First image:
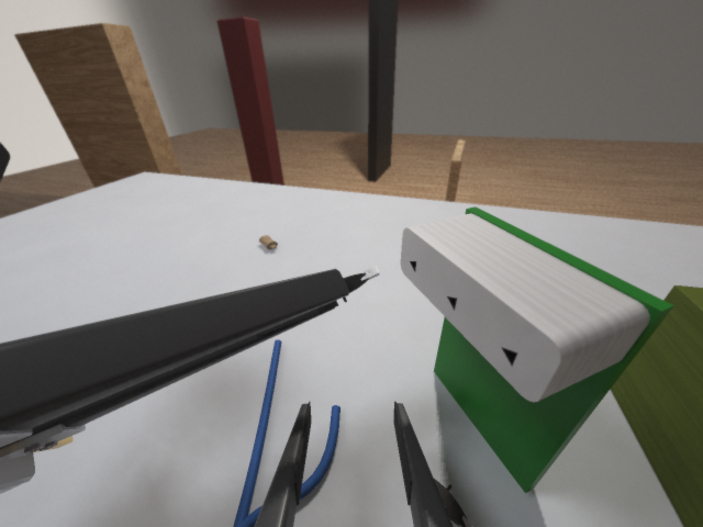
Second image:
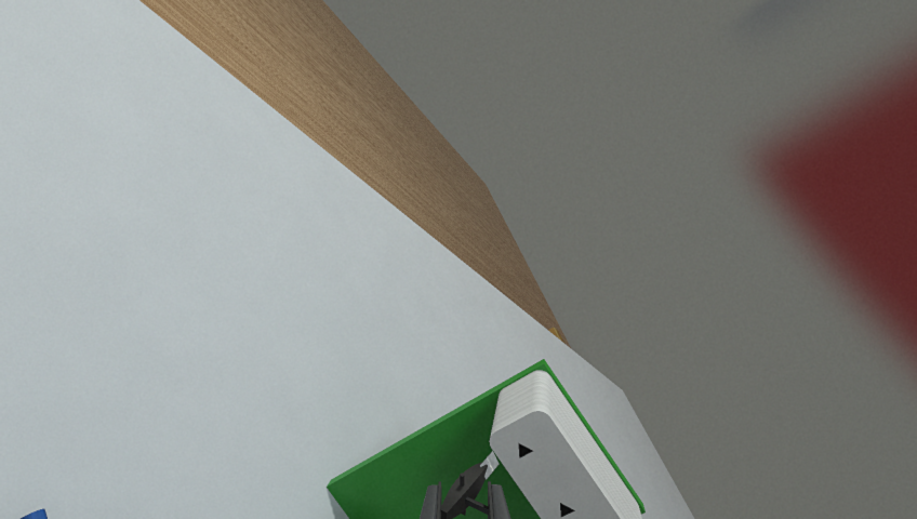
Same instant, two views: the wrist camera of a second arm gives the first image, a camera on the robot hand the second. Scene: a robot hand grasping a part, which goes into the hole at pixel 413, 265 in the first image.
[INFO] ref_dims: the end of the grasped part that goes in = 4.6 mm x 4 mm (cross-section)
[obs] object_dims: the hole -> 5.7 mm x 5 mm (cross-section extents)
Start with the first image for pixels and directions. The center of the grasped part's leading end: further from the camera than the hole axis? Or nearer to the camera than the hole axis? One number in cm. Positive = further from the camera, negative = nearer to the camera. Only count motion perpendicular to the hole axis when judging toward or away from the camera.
1.04
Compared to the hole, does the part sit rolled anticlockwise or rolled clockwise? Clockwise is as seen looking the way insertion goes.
Clockwise
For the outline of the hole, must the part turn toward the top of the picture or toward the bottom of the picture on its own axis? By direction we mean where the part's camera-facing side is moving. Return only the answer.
Up
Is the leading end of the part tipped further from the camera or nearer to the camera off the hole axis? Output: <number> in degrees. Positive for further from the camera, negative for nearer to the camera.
-21
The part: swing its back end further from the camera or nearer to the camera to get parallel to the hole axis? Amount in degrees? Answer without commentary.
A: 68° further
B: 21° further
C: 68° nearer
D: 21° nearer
D
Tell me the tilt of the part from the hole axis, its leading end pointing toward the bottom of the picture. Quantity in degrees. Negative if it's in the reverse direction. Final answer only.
-10
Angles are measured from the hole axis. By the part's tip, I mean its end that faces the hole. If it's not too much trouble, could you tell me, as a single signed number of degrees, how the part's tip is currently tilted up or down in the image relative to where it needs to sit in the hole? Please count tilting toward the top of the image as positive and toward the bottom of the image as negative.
+10°
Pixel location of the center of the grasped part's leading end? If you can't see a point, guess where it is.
(378, 271)
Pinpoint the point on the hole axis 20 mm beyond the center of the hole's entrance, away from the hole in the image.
(371, 276)
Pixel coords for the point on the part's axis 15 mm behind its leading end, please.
(348, 284)
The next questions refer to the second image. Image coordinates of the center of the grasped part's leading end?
(492, 457)
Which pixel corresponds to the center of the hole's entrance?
(523, 450)
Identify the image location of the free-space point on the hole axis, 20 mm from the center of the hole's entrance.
(520, 488)
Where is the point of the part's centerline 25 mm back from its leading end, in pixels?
(450, 507)
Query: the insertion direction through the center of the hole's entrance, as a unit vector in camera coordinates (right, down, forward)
[0.18, -0.19, 0.97]
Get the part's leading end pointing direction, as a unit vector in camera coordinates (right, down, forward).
[0.54, -0.23, 0.81]
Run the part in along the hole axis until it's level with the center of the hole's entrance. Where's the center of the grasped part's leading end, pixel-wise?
(496, 436)
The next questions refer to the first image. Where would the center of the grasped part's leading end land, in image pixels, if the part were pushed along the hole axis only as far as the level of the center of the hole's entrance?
(402, 264)
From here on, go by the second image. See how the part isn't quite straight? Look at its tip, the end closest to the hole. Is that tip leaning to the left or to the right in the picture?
Right
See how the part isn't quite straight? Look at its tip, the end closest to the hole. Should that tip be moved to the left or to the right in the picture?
Left
